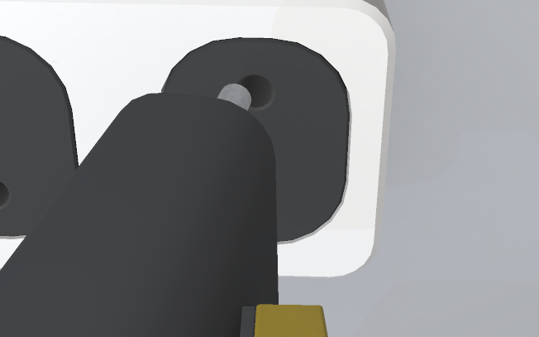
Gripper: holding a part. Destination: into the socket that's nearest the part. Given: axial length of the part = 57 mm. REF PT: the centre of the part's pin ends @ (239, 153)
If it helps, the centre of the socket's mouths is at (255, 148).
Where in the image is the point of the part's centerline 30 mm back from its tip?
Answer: (171, 305)
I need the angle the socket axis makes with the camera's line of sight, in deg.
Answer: 29°
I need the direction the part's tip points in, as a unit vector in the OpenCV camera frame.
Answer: [0.21, -0.49, 0.85]
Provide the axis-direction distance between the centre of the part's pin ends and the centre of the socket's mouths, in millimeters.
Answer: 8.7 mm
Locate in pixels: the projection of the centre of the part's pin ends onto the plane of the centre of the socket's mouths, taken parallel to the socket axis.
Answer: (243, 125)
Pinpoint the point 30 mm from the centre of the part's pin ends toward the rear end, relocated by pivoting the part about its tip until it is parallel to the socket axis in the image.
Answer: (219, 292)
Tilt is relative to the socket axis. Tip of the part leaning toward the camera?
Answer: Yes
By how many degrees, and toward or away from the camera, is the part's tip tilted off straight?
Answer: 6 degrees, toward the camera.
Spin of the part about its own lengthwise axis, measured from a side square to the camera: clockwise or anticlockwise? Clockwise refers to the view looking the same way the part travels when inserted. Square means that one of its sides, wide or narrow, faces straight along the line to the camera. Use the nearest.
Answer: Anticlockwise
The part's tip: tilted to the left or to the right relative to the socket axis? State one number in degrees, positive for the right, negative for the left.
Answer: +10
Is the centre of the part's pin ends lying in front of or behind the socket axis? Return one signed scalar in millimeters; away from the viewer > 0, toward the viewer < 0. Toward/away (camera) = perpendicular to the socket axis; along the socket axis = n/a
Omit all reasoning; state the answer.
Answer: -3.6
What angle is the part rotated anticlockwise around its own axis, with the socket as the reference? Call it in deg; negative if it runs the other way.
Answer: +1
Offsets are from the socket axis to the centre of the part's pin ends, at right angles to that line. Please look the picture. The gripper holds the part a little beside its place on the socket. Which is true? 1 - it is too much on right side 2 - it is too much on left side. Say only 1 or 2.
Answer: 2
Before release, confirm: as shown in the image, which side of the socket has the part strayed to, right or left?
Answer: Left
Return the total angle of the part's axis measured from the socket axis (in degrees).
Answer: 11°
